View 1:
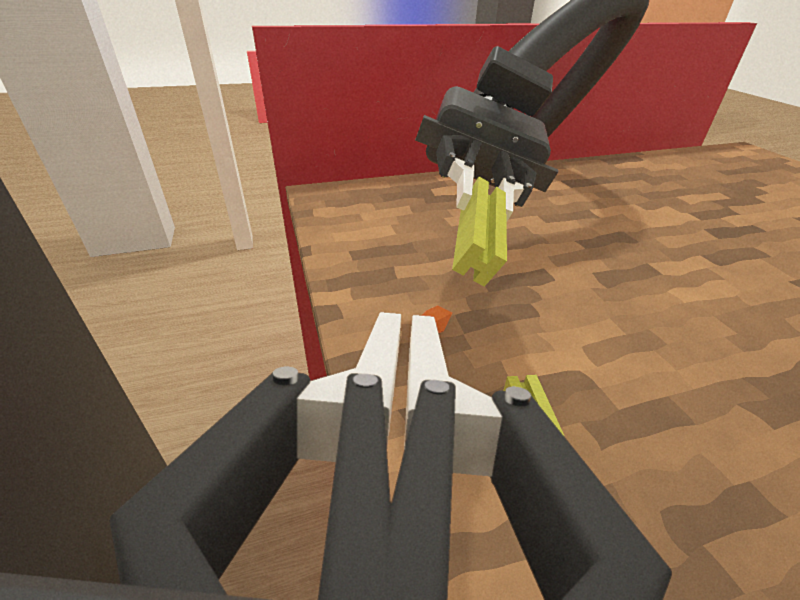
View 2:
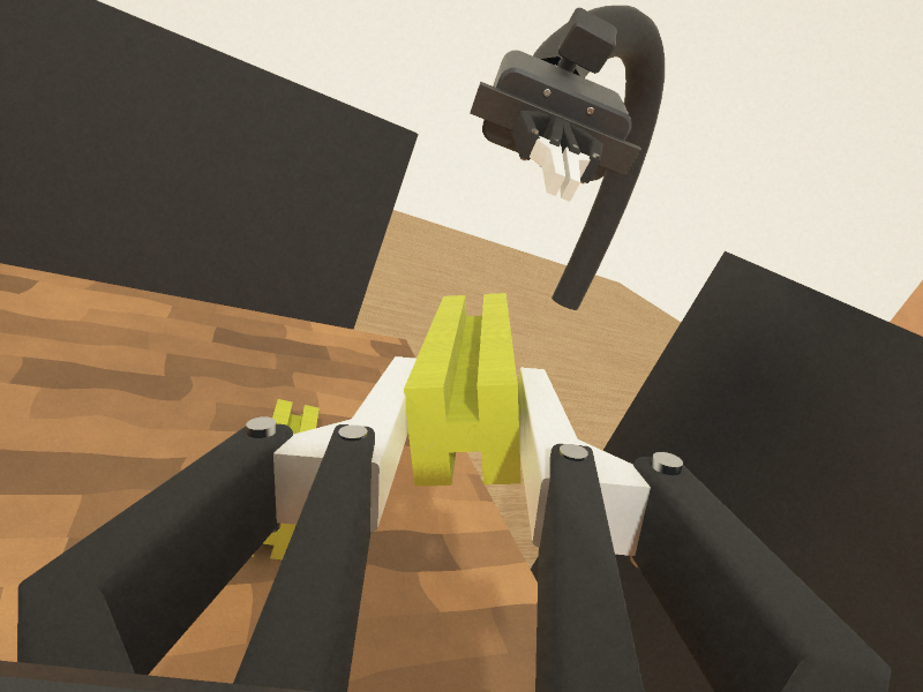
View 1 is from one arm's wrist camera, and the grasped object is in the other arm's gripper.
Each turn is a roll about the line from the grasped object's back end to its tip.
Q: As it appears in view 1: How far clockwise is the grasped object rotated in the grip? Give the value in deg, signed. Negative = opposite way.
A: 8
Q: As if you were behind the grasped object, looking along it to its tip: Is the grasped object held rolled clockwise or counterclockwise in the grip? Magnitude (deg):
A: 8° counterclockwise
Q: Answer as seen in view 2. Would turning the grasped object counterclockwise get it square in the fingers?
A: no
